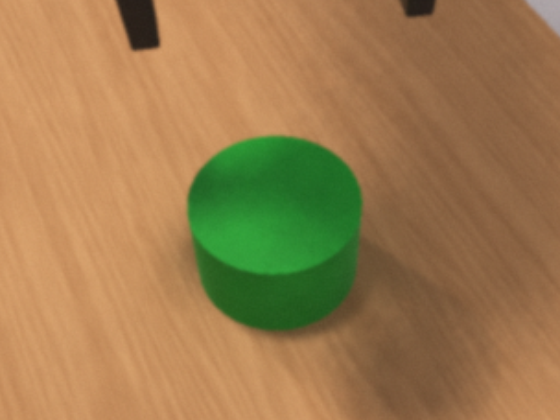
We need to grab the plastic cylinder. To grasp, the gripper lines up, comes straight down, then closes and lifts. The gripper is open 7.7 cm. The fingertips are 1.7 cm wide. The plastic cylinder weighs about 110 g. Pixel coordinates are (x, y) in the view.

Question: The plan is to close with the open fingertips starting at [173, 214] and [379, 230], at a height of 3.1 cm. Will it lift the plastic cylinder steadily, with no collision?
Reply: Yes
